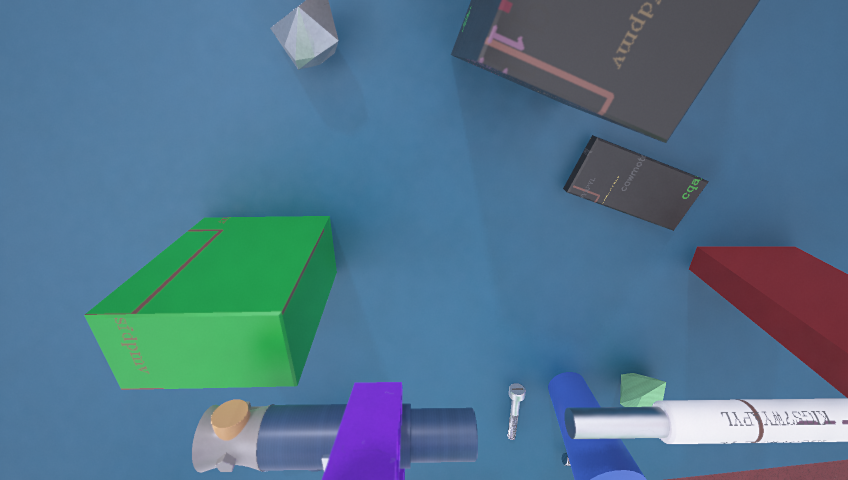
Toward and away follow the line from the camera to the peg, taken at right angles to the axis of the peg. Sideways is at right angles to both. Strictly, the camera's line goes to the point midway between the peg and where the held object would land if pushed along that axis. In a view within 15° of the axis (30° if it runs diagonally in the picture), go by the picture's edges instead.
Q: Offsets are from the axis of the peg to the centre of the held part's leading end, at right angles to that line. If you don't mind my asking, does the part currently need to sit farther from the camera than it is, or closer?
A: closer

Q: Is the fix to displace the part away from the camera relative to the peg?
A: No

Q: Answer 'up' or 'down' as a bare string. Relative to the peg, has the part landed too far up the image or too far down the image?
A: down

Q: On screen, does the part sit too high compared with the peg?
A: No
